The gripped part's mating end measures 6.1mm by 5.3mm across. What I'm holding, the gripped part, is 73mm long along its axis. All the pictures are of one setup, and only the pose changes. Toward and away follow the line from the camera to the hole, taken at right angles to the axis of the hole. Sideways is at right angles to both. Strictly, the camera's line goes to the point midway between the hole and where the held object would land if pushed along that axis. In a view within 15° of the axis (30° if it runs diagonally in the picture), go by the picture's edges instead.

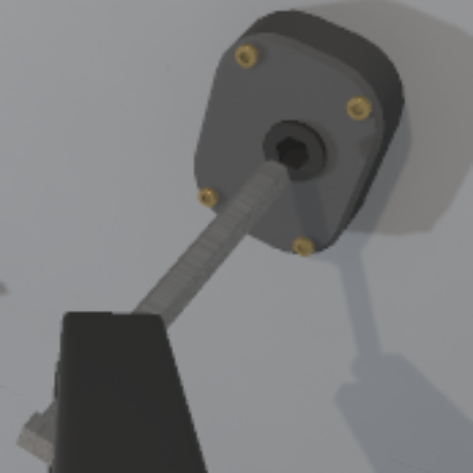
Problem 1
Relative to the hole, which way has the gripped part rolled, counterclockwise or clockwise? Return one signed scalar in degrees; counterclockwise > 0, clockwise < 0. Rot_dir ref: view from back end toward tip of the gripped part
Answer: 0

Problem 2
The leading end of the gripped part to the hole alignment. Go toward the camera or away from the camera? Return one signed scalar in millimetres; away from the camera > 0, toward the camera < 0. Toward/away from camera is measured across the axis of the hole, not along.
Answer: 0.0
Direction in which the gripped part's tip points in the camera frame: [0.56, -0.64, 0.52]

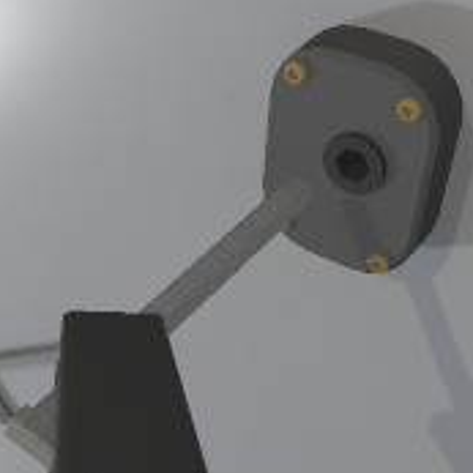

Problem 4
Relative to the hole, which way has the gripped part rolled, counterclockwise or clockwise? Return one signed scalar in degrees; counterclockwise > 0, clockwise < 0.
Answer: -11

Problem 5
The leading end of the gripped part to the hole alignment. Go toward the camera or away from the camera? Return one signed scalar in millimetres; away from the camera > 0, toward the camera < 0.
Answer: -2.4
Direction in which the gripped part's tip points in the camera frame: [0.64, -0.58, 0.50]

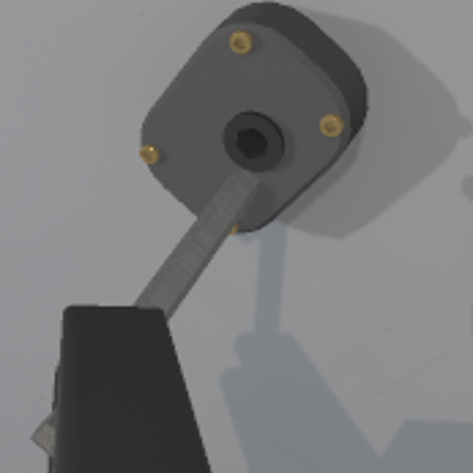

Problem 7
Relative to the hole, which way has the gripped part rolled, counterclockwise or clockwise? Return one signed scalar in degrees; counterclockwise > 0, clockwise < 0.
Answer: -2

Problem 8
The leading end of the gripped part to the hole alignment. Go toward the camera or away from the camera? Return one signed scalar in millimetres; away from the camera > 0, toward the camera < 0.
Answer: -0.8
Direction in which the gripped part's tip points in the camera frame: [0.47, -0.62, 0.62]

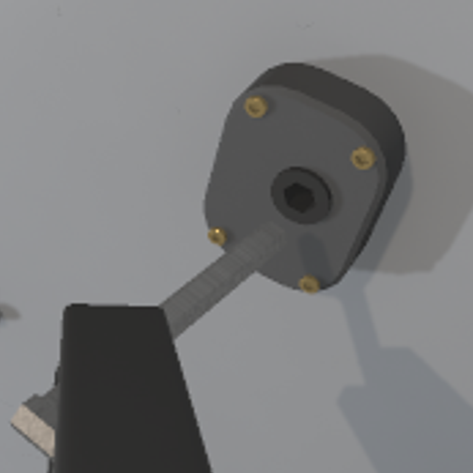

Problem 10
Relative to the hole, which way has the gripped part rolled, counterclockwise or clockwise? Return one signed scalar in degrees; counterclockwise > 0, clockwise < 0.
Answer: -6

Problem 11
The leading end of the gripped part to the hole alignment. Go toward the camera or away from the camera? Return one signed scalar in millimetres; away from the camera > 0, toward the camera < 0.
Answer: -1.7
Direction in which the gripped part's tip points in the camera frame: [0.59, -0.47, 0.66]

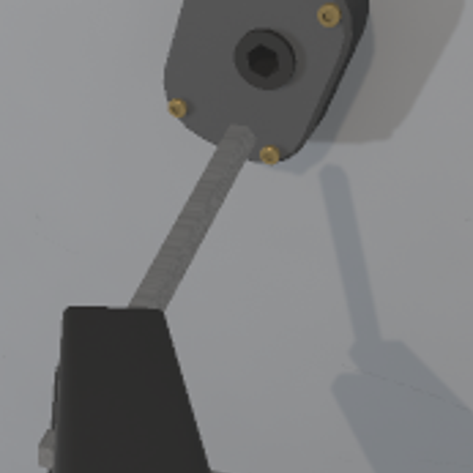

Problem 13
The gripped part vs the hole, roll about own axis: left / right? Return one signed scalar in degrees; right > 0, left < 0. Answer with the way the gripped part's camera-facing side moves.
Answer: -23
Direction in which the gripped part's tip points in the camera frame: [0.44, -0.75, 0.49]
